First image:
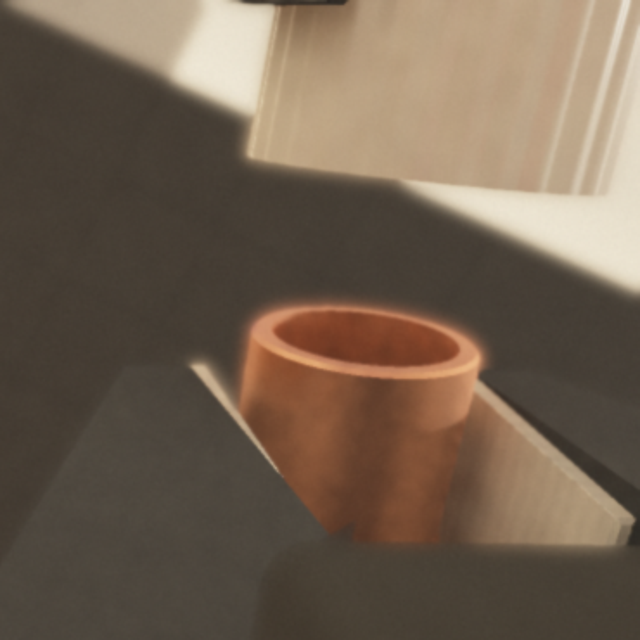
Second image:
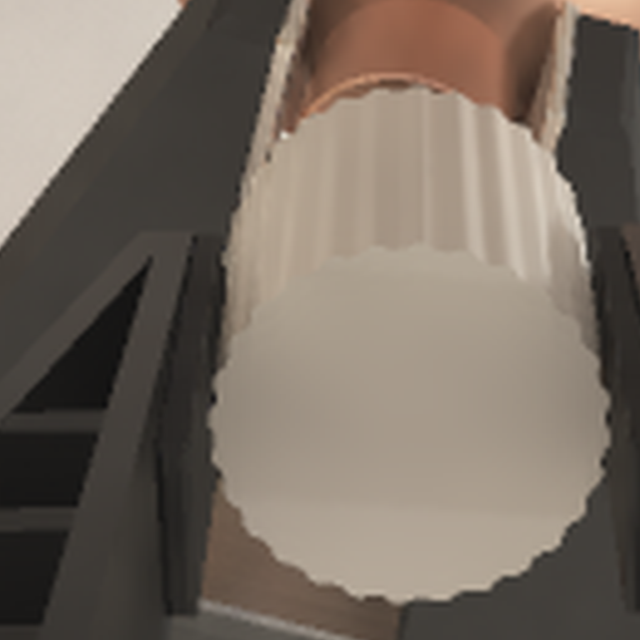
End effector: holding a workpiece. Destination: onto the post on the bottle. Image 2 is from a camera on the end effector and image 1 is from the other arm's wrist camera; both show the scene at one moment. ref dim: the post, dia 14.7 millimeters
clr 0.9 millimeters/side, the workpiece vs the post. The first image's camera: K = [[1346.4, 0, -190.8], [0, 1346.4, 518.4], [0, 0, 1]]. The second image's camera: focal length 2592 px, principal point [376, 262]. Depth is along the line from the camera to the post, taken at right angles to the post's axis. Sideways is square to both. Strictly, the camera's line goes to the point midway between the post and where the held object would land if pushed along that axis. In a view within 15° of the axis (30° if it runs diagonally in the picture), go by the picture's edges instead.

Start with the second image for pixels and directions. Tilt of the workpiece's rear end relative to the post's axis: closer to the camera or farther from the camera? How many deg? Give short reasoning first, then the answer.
If it were straight, the workpiece would be seen about 30° from end-on
It's seen about 23° from end-on
Its rear end leans 30 - 23 = 7° closer to the camera, so its leading end points farther from the camera
Answer: 7° closer
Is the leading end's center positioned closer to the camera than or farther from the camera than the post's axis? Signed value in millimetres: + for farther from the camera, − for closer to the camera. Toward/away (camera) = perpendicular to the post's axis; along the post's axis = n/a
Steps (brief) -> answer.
The second image: leading end at [408, 250], post at [395, 174]
The first image: leading end at [419, 174], post at [363, 336]
Let g be the gap along the axis, d the offset away from the second image's camera, and s the offset to the right in the second image
s ≈ 1.9 mm
In the second image it looks 4.4 mm out along the axis: 0.47 g + 0.88 d - 0.01 s = 4.4
In the first image it looks 10.7 mm out along the axis: 0.96 g - 0.26 d + 0.13 s = 10.7
Solving: g = 10.7 mm, d = -0.7 mm
Answer: -0.7
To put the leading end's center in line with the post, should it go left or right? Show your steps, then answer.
Leading end at [408, 250], post at [395, 174]
Gap along the axis ≈ 10.7 mm
Pushed straight on, it lands at [425, 171]
Its miss has a component of 28.0 px right
Scale that way ≈ 15.02 px/mm
Offset = 28.0 / 15.02 = 1.9 mm
Answer: Left
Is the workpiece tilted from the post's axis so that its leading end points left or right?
Left
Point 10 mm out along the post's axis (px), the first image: [394, 188]
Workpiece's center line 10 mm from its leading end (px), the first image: [457, 10]
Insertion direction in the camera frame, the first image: [-0.01, 0.90, 0.44]
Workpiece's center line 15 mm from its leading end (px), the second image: [409, 353]
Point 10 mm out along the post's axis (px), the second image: [379, 247]
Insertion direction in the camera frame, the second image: [0.11, -0.49, 0.86]
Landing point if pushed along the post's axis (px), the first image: [386, 333]
